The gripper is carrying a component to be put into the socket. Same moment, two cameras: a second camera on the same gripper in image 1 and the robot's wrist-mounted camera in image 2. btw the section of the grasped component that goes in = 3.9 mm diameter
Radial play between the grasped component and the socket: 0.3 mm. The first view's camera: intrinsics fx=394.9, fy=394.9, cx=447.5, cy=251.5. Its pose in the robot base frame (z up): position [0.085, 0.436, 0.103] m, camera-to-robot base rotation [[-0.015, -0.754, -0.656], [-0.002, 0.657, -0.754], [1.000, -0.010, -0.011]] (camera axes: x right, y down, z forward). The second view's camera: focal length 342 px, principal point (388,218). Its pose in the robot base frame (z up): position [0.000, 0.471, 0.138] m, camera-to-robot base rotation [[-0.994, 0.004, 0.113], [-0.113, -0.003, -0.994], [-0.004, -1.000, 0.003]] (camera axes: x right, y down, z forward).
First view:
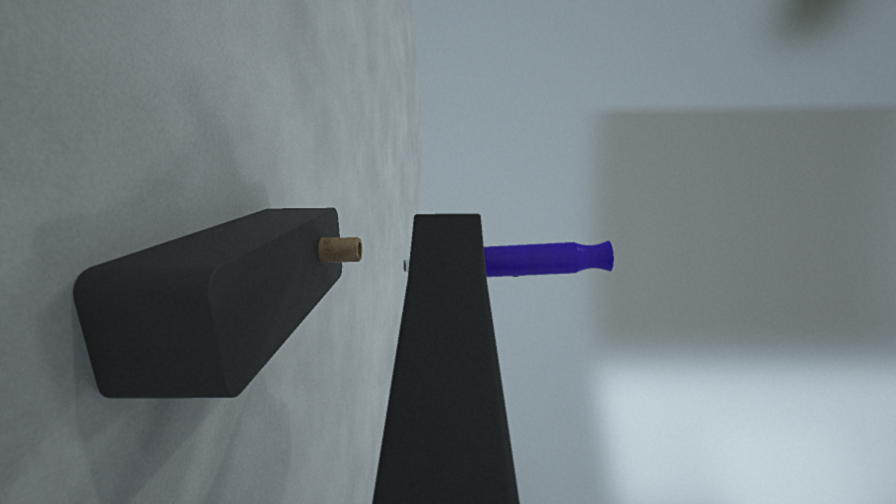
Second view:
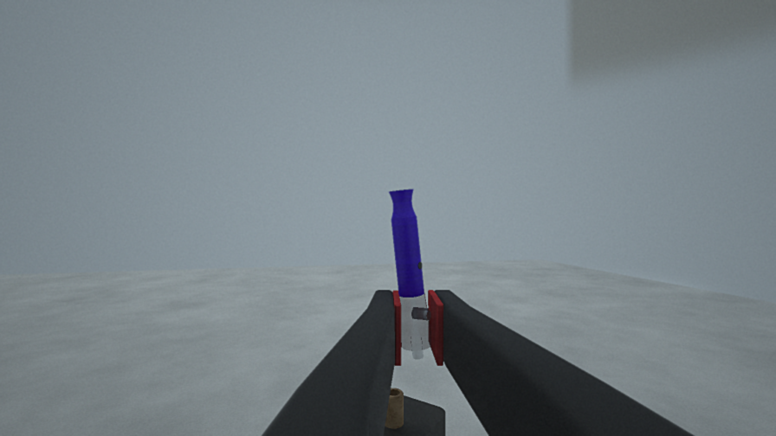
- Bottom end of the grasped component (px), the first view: (404,265)
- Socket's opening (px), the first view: (359,249)
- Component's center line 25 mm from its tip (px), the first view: (487,261)
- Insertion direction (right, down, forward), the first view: [-1.00, 0.01, 0.01]
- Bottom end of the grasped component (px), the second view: (418,357)
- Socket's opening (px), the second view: (393,392)
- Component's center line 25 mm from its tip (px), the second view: (411,288)
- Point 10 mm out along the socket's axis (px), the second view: (393,364)
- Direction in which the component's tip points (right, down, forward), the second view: [0.10, 0.99, 0.03]
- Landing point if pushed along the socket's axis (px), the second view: (418,390)
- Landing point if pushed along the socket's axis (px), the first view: (365,266)
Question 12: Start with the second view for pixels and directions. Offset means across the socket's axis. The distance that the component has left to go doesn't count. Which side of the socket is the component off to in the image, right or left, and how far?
Right, 8.8 mm
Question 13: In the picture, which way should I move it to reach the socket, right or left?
left
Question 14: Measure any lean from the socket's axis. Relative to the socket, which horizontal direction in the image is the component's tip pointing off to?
Right
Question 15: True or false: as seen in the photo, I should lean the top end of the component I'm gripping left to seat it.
False
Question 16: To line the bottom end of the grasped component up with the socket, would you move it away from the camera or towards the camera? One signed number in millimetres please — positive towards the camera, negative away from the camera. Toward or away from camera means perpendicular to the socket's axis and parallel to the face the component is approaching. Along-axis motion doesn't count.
1.8
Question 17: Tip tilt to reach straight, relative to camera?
2.3° toward the camera.
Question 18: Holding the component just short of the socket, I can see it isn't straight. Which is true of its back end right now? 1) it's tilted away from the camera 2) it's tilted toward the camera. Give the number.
2
